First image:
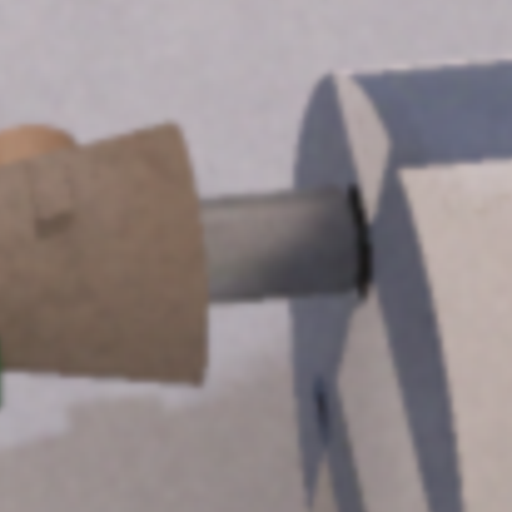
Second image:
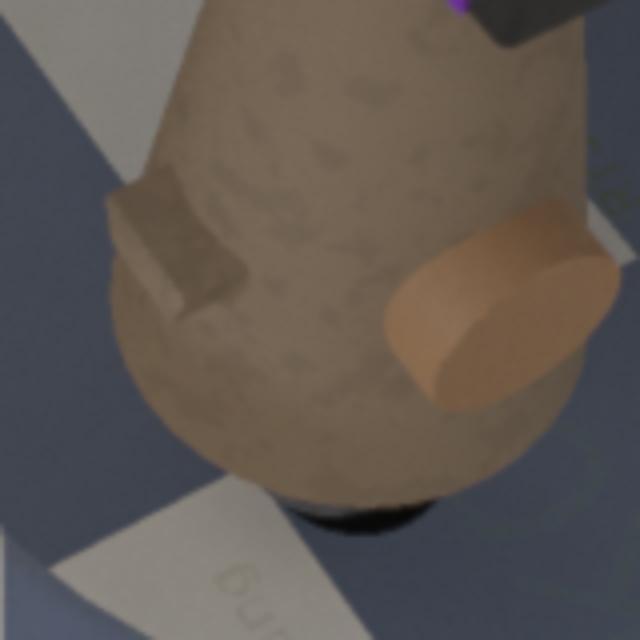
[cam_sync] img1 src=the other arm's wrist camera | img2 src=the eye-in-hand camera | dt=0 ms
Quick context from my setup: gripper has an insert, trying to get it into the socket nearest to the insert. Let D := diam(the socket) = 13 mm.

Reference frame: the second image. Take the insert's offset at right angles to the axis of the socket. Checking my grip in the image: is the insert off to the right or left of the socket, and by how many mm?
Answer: Left, 2 mm
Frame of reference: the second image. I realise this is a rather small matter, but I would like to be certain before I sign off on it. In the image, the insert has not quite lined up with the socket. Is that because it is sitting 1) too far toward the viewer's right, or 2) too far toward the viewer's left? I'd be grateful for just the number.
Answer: 2
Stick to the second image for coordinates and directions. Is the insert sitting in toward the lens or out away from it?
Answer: in
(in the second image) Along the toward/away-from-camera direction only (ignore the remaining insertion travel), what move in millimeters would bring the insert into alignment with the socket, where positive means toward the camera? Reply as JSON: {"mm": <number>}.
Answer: {"mm": -1}
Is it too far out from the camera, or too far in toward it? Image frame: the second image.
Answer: Too far in toward the camera, 1 mm.
